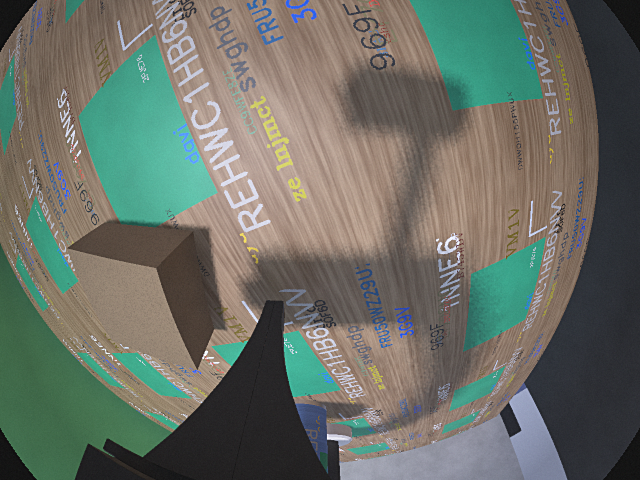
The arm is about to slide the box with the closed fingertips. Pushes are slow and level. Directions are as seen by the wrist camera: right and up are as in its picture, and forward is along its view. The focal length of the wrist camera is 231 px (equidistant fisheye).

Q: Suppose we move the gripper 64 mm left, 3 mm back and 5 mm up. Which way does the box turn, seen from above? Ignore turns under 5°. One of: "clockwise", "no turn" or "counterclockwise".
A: no turn

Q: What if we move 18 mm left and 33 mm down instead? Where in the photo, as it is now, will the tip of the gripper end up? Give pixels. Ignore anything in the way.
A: [250, 353]
